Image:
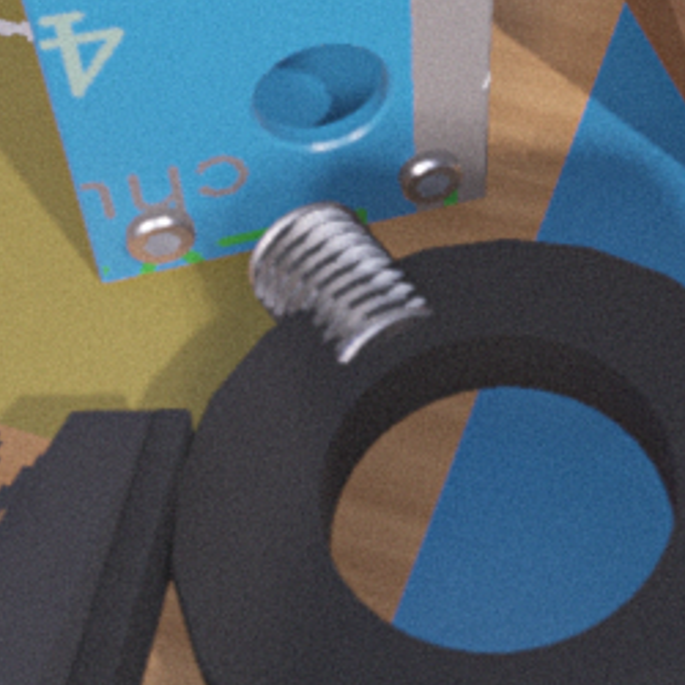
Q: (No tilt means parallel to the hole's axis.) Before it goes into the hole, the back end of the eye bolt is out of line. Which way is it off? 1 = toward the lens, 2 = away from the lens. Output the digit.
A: 1
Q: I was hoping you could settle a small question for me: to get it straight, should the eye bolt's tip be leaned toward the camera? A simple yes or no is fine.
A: Yes
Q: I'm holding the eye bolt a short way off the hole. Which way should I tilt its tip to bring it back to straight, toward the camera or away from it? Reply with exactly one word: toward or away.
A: toward
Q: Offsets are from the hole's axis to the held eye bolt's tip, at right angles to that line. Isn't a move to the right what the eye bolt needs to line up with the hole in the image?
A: Yes
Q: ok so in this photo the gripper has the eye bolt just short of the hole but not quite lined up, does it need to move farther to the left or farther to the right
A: farther to the right
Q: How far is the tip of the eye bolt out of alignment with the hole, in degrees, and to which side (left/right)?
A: 17 degrees, left
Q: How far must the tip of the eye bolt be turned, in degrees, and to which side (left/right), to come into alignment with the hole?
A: 17 degrees, right
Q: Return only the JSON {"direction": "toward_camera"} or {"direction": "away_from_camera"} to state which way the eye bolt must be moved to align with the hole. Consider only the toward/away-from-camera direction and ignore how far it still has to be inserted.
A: {"direction": "toward_camera"}
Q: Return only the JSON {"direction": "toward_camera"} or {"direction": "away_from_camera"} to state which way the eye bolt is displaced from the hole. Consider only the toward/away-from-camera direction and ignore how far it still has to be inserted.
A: {"direction": "away_from_camera"}
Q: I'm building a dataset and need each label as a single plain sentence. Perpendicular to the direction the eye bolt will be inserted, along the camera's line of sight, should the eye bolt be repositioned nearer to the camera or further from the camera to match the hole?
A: It should be repositioned nearer to the camera.
